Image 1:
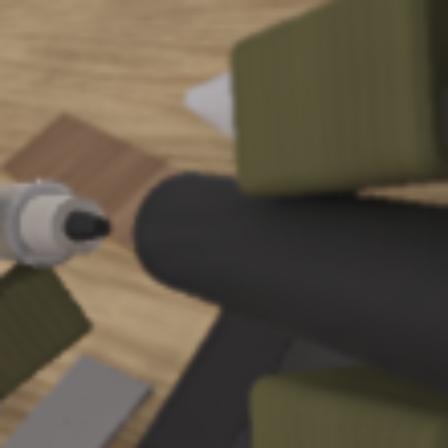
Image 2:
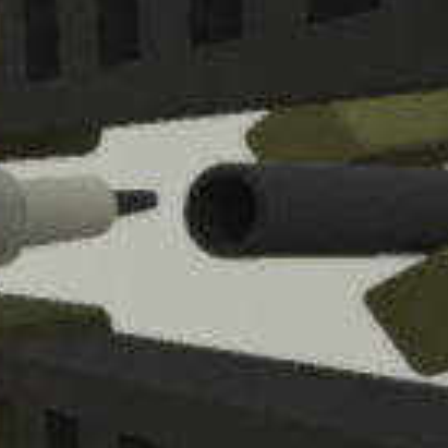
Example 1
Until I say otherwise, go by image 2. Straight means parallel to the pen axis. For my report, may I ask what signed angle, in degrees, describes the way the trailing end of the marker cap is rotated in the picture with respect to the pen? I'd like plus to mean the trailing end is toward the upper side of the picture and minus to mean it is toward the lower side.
-5°
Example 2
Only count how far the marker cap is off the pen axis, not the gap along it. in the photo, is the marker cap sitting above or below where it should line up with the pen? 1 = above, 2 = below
2
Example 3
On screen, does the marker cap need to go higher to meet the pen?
Yes
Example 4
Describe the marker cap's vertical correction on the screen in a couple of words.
Move it up
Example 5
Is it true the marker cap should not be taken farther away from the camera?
Yes
